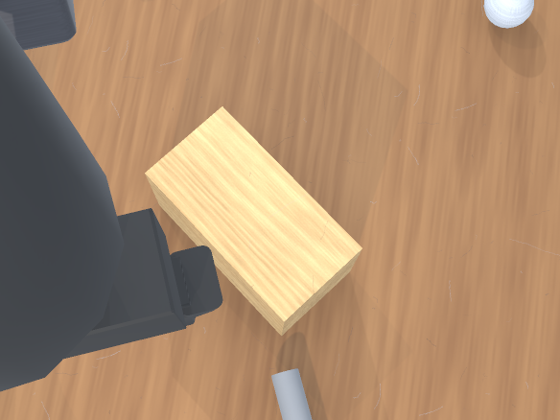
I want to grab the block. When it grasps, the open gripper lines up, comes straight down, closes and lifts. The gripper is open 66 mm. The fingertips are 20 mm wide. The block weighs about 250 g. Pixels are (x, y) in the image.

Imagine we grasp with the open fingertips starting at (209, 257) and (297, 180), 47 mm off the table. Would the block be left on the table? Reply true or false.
false
